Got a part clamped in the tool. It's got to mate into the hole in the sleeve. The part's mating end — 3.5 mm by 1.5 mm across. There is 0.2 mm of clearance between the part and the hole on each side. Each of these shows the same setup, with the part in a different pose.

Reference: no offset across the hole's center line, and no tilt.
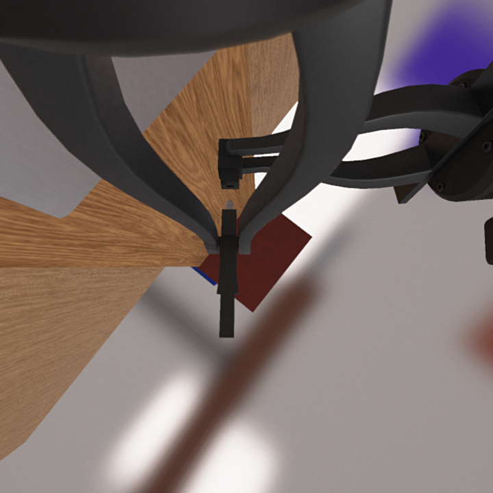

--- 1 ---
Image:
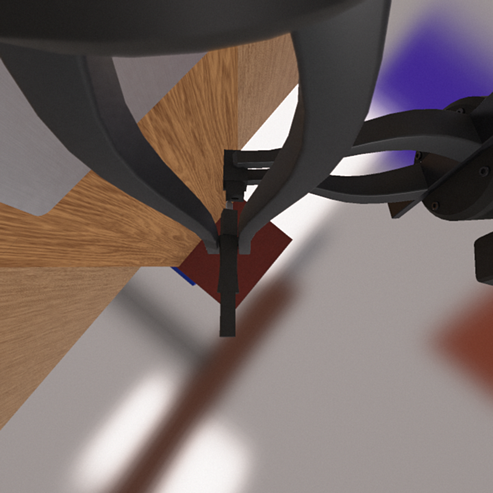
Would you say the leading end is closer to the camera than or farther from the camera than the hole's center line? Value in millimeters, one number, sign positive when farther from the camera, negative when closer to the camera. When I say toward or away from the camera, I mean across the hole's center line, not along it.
1

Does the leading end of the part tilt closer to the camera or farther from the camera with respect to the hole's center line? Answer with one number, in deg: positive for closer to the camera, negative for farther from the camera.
-2

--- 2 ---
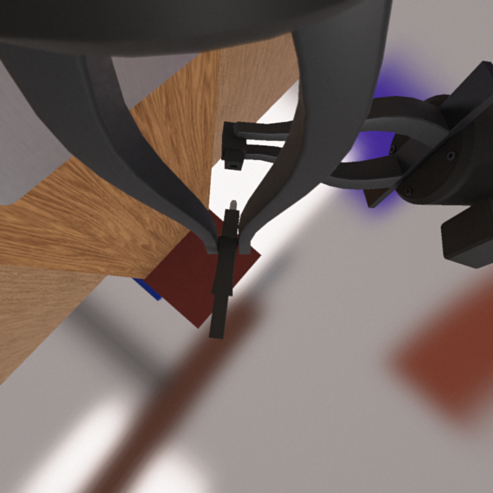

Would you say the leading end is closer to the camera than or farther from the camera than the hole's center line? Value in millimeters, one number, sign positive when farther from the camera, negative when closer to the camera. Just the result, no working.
-1

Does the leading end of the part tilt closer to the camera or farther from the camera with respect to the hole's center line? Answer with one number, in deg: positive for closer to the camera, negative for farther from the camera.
9
